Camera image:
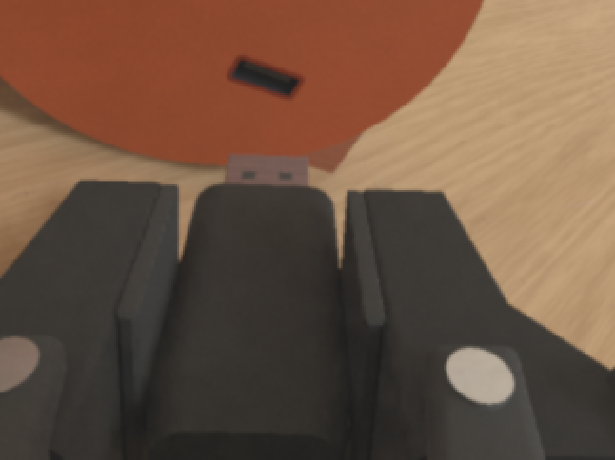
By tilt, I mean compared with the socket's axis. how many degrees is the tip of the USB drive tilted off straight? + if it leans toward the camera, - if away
-16.5°
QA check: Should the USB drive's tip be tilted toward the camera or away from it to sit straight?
The tip should be tilted 16.5° toward the camera.
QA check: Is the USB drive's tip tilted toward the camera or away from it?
The tip is tilted 16.5° away from the camera.
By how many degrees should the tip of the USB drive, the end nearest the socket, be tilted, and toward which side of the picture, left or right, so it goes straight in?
2.9° to the left
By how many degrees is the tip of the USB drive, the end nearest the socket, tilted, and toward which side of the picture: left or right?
2.9° to the right
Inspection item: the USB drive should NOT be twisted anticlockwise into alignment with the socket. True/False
True
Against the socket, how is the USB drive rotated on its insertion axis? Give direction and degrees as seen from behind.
Anticlockwise 23.5°
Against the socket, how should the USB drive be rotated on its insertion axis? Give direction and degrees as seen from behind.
Clockwise 23.5°
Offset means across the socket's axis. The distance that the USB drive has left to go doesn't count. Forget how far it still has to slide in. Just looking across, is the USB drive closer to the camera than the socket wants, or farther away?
closer
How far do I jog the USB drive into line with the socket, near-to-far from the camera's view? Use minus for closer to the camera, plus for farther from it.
+3.5 mm
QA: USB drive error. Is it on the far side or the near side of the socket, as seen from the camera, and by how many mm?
Near side, 3.5 mm
